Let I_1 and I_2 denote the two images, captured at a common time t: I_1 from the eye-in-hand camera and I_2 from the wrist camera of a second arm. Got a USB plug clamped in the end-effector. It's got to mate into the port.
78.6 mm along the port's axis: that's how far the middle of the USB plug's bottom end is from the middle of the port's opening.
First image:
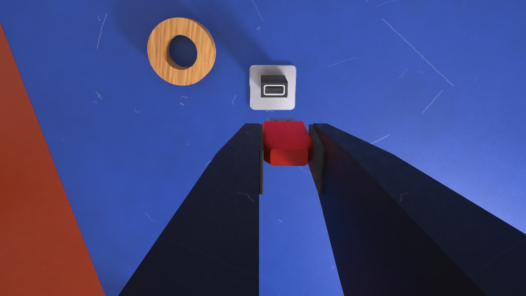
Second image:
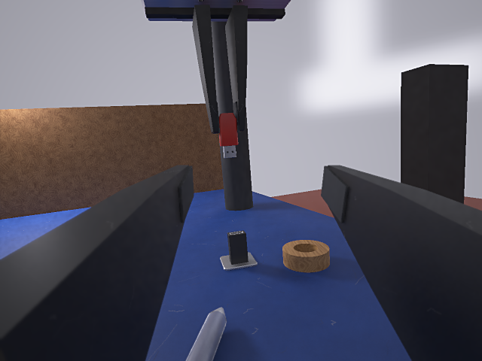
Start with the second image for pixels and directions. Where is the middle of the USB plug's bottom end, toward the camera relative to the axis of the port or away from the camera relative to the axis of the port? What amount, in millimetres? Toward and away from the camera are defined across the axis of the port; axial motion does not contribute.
0 mm
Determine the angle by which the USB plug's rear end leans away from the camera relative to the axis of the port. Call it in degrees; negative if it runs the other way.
0
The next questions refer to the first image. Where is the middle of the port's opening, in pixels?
(274,89)
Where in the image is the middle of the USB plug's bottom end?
(281,122)
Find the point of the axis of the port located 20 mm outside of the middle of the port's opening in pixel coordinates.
(275,96)
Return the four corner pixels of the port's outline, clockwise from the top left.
(264,86), (283,86), (283,93), (264,93)
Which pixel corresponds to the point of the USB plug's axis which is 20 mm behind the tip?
(284,135)
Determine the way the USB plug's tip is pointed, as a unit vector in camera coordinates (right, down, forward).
[0.00, -0.34, 0.94]
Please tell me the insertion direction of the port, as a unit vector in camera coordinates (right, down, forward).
[0.00, -0.34, 0.94]
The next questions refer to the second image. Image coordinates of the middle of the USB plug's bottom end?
(230,157)
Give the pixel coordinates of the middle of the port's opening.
(236,232)
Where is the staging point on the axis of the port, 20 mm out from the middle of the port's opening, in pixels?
(234,214)
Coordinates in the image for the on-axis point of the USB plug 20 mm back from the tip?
(228,137)
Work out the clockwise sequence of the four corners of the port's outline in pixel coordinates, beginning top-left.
(230,233), (241,231), (242,232), (231,234)
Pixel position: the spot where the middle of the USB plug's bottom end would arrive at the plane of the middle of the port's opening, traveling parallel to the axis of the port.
(236,232)
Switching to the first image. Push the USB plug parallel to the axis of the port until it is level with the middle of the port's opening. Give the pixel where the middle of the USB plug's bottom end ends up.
(274,90)
